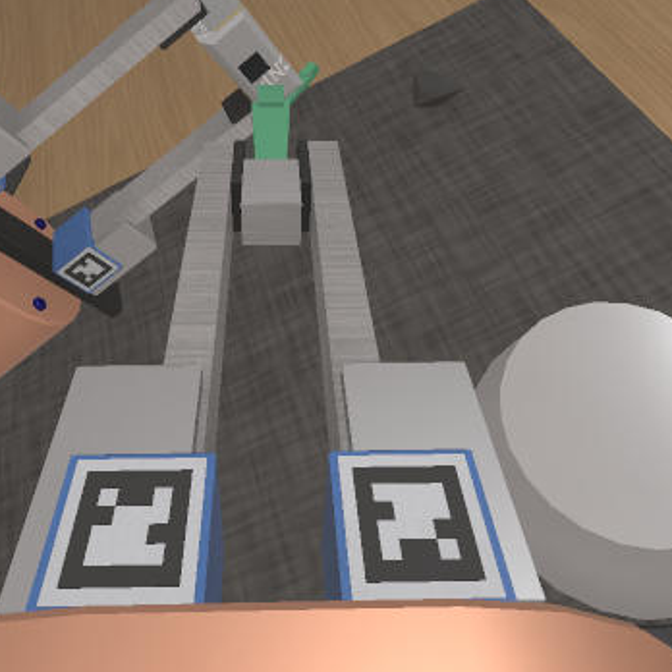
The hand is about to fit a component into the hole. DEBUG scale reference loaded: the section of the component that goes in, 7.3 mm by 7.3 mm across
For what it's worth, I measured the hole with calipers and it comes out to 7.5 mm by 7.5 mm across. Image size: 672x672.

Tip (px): (270, 95)
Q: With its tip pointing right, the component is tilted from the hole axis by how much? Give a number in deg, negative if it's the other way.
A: 19
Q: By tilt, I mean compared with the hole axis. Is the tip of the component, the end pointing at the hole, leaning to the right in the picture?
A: Yes
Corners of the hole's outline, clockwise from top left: (237, 67), (256, 50), (270, 68), (251, 84)
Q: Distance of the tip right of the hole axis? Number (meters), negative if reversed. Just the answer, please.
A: 0.002
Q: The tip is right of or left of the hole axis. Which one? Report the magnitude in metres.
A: Right, 0.002 m
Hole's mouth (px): (254, 67)
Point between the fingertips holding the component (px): (271, 164)
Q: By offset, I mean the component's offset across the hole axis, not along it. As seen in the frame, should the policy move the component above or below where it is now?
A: Above
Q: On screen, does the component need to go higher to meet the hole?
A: Yes
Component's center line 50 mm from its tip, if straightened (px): (342, 186)
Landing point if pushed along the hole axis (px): (262, 85)
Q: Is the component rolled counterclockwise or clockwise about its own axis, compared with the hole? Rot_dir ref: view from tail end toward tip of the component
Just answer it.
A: Clockwise
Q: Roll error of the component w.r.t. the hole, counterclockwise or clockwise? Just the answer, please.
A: Clockwise
